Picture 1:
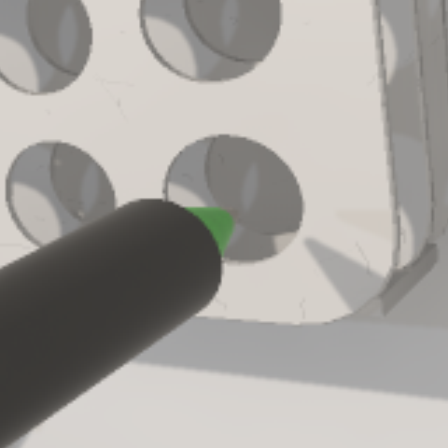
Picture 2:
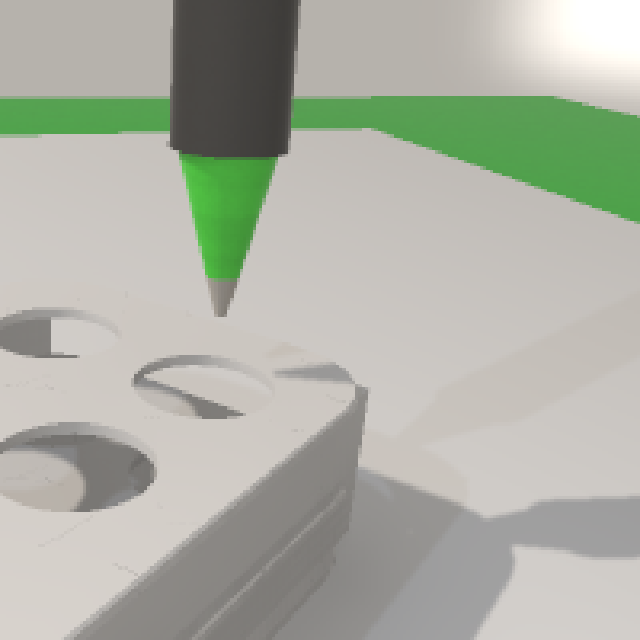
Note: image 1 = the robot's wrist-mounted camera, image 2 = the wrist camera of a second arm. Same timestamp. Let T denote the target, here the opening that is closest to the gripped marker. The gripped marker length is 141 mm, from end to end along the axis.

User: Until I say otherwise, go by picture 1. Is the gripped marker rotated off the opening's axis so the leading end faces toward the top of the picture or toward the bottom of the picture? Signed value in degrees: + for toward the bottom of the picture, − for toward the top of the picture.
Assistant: 3
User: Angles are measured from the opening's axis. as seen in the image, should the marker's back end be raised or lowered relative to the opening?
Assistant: it should be lowered.
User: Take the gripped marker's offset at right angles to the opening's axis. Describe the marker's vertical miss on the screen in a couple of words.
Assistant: Too far up
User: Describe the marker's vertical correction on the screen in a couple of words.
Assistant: Move it down
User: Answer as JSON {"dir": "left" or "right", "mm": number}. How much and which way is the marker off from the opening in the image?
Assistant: {"dir": "right", "mm": 4.2}
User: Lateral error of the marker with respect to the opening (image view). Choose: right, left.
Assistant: Right
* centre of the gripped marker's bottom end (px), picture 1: (233, 213)
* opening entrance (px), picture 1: (230, 200)
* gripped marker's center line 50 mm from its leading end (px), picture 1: (68, 313)
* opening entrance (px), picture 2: (204, 384)
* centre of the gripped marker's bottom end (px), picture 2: (220, 315)
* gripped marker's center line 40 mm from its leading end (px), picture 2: (234, 44)
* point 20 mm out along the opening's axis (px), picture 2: (213, 260)
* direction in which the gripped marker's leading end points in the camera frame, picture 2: [-0.04, 0.94, 0.34]
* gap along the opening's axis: 9.8 mm
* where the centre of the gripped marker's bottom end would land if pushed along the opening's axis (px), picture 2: (216, 373)
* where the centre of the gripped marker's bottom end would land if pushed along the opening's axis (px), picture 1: (260, 195)
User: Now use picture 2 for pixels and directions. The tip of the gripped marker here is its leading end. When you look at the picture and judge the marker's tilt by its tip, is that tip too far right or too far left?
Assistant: The tip is too far right.
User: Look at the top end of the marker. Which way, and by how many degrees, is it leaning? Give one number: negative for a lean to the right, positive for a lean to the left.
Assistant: +2°
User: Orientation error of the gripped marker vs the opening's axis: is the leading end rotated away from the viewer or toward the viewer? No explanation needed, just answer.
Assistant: toward
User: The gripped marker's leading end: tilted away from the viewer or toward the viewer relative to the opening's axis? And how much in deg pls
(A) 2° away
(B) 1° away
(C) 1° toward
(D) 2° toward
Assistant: D
